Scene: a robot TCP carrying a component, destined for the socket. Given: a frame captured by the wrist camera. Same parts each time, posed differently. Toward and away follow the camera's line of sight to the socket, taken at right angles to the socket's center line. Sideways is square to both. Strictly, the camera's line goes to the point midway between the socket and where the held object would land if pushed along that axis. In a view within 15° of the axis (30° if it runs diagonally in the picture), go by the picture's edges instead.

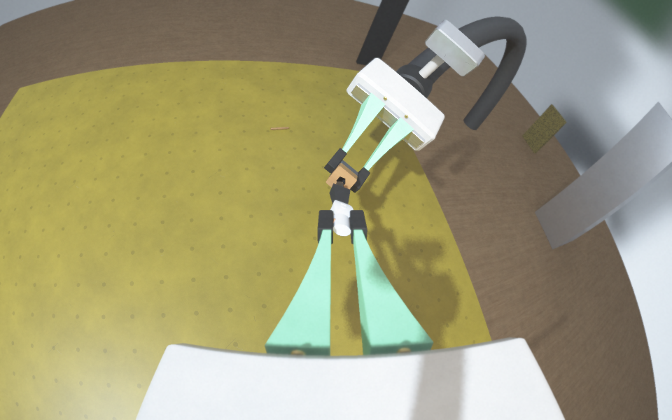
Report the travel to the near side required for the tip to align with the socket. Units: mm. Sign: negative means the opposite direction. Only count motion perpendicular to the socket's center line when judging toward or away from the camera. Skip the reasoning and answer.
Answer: -0.1
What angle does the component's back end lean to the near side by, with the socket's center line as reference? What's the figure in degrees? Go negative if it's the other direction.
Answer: -3
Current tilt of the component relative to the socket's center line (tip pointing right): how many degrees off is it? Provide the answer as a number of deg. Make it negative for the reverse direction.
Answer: -9
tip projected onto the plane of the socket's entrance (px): (341, 181)
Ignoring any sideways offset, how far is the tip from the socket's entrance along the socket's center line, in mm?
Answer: Unclear at this size: roughly 0 to 23 mm. A closer look would help.

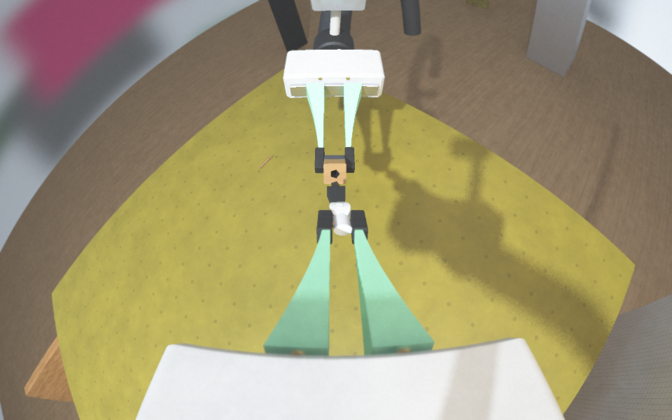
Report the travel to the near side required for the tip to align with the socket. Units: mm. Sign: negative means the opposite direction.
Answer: 1.4
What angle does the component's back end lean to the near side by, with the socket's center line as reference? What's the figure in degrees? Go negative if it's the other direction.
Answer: 0
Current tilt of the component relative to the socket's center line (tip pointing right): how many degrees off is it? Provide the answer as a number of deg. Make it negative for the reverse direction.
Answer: -3
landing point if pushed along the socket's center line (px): (335, 175)
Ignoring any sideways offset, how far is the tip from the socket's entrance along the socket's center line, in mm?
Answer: Unclear at this size: roughly 6 to 35 mm. A closer look would help.

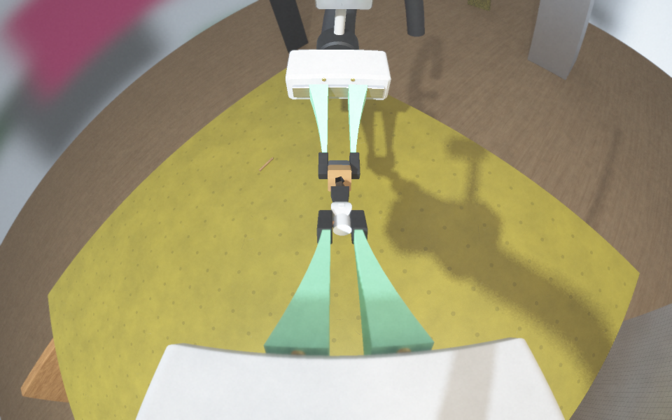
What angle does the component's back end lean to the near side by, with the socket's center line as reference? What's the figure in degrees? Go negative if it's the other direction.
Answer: 0
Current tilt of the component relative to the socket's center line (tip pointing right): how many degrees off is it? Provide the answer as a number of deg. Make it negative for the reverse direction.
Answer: 0
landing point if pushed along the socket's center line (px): (339, 180)
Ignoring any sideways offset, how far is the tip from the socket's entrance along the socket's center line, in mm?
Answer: Unclear at this size: roughly 0 to 19 mm. A closer look would help.

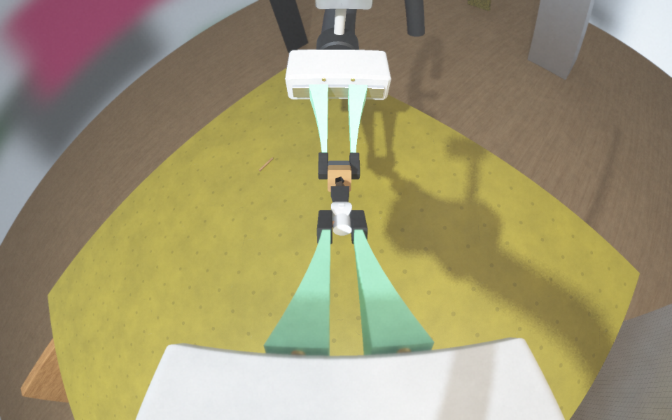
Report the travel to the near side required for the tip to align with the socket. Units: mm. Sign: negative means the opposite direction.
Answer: 0.0
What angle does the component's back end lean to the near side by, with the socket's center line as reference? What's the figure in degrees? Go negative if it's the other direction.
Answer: 0
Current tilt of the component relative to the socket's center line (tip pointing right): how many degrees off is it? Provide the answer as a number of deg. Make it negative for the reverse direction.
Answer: 0
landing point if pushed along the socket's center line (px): (339, 181)
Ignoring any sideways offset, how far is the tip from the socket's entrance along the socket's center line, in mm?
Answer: Unclear at this size: roughly 0 to 19 mm. A closer look would help.

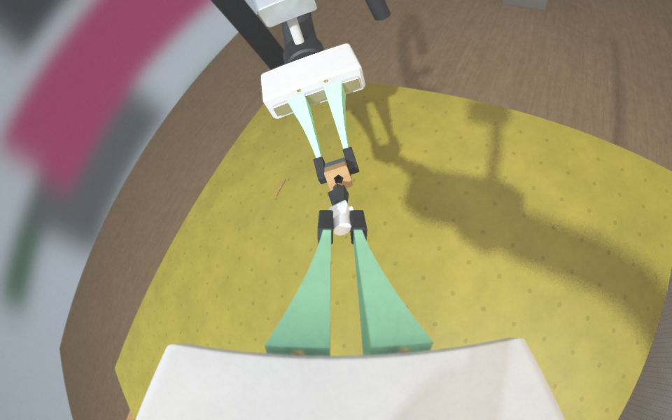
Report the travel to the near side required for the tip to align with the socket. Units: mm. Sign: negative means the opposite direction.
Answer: 4.0
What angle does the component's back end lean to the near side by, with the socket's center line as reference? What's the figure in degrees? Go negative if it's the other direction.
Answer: 0
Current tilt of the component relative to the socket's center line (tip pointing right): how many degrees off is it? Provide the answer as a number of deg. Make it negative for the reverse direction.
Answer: -1
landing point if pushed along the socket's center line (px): (337, 183)
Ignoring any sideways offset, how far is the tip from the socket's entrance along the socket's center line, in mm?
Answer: Unclear at this size: roughly 0 to 19 mm. A closer look would help.

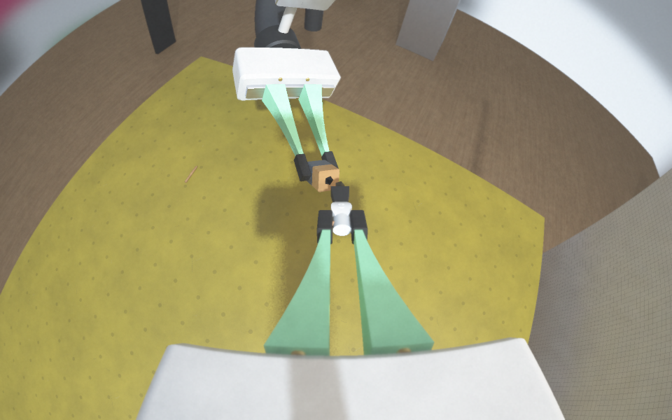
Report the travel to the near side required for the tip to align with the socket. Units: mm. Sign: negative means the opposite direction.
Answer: -2.2
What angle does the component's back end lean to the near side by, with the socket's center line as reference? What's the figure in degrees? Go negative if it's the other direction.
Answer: 23
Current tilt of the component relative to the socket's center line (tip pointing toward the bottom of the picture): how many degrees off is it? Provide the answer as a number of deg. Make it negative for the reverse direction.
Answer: -17
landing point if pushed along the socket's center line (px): (329, 177)
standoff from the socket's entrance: 20.6 mm

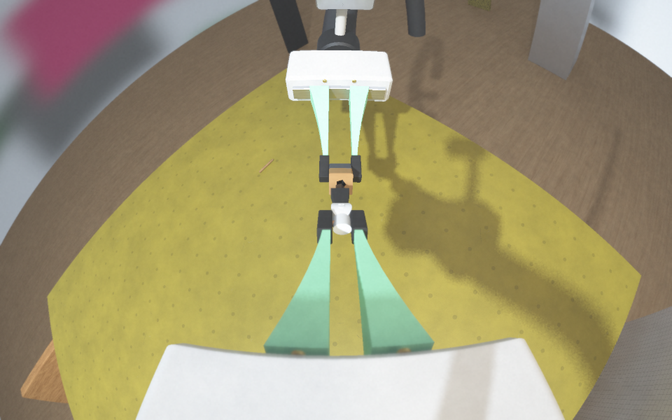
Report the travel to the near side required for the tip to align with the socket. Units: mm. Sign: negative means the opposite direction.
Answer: 0.7
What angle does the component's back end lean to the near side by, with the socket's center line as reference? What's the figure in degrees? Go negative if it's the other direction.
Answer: 2
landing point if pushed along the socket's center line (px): (339, 185)
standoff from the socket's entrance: 5.8 mm

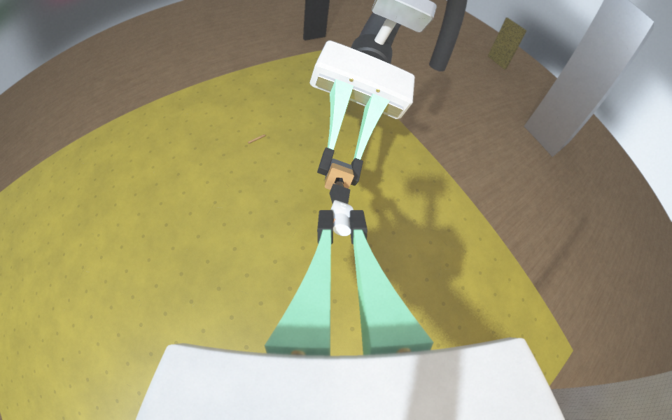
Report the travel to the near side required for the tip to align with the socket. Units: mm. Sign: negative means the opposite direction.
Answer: -0.3
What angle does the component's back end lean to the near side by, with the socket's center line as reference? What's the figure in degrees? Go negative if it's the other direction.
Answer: 0
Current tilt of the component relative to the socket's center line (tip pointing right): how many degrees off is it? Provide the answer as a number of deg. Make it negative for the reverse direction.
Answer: 0
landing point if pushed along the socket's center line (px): (339, 181)
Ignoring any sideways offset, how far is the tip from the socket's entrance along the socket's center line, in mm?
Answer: Unclear at this size: roughly 0 to 18 mm. A closer look would help.
